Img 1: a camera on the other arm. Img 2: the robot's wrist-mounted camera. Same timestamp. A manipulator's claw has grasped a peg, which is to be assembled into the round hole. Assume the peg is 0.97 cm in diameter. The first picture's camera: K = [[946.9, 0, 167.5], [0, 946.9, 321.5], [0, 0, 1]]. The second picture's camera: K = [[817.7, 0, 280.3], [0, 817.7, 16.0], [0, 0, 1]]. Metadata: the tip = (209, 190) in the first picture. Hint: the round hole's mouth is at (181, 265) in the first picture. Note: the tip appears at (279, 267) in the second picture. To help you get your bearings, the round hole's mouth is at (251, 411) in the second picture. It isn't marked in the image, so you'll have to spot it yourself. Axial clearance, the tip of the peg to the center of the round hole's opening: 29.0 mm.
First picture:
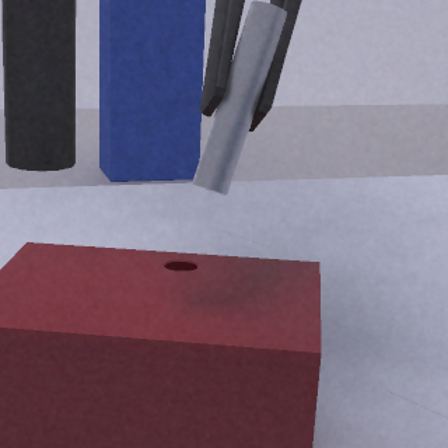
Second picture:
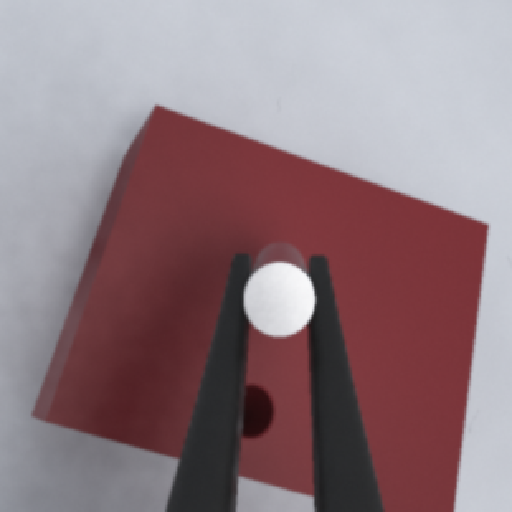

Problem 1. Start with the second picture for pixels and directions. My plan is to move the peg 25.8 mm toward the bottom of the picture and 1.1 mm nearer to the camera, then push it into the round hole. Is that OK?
No. Tilt the peg's rear end 9° toward the top of the picture and 20° further from the camera, pivoting on its tip. Then make that move, and guide it straight in.
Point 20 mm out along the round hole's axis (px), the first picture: (183, 199)
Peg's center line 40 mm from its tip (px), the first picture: (259, 39)
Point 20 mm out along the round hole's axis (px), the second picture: (281, 412)
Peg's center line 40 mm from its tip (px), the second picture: (279, 292)
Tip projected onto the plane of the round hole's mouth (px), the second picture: (238, 284)
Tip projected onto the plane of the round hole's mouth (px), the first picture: (205, 295)
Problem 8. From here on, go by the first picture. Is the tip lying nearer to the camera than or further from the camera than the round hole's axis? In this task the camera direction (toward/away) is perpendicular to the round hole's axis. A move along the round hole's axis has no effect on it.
Nearer
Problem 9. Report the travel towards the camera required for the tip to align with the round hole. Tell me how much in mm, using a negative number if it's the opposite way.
-24.8
